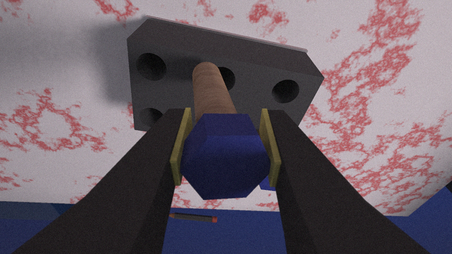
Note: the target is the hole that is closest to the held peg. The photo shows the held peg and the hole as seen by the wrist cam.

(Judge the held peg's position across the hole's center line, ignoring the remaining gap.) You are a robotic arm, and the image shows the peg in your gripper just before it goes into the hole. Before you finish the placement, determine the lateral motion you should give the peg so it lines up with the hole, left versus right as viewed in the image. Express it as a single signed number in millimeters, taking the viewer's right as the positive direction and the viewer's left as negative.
+10.6 mm

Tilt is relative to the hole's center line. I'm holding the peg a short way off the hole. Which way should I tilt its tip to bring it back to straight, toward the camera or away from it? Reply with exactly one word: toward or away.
toward

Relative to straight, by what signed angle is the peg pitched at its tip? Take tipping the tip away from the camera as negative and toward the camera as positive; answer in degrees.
-9°

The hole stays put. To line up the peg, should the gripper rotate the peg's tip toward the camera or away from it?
Rotate the tip 9° toward the camera.

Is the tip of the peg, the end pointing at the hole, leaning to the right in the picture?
No

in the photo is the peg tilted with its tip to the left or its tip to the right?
left

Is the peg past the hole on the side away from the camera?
No
